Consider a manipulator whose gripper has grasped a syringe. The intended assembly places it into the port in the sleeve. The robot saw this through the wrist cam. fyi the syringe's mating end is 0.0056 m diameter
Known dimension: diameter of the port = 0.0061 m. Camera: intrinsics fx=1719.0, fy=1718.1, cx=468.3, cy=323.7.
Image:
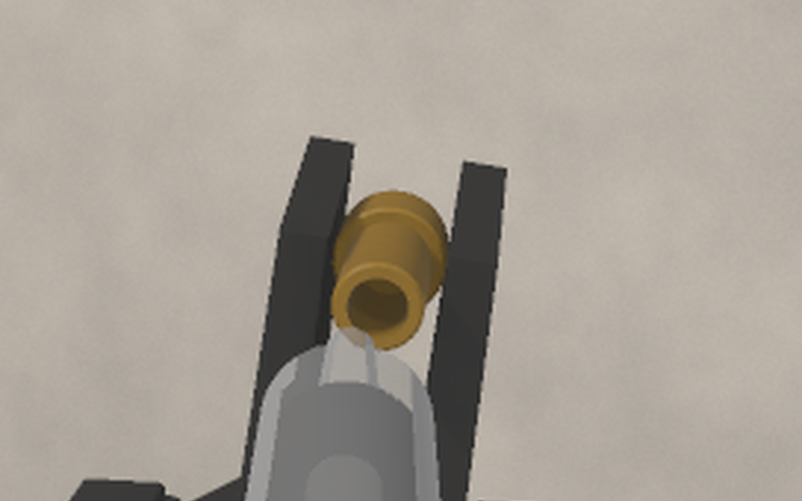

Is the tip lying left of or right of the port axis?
left
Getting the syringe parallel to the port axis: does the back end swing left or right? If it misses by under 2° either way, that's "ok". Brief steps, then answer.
Tip at (350, 349)
30 mm back along its center line: (344, 485)
If it were straight, that would be at (314, 477)
The difference has a component of 30.7 px right
At about 13.2 px/mm, that's 30.7 / 13.2 = 2.3 mm
Its back end leans asin(2.3 / 30) = 4° that way, so its tip points left
Answer: left
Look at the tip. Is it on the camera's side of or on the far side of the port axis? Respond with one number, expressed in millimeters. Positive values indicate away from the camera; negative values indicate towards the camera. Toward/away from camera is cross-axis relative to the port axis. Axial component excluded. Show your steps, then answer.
Tip at (350, 349), port at (377, 308)
Gap along the axis ≈ 9.0 mm
Pushed straight in, it lands at (358, 320)
Its miss has a component of 16.3 px away from the camera
Scale that way ≈ 9.76 px/mm
Offset = 16.3 / 9.76 = 1.7 mm
Answer: 1.7
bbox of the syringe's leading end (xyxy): [326, 327, 374, 372]
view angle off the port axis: 18°
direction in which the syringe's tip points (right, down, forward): [-0.05, -0.33, 0.94]
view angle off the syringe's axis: 20°
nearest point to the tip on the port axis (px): (370, 337)
